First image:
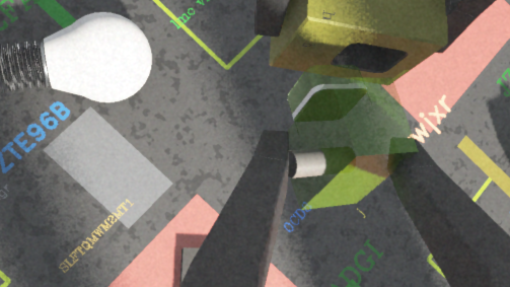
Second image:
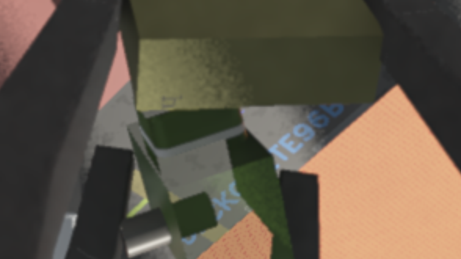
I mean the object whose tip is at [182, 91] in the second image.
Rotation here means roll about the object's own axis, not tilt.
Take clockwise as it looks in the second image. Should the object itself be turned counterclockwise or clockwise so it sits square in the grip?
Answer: Clockwise

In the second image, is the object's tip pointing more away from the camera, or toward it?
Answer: Toward
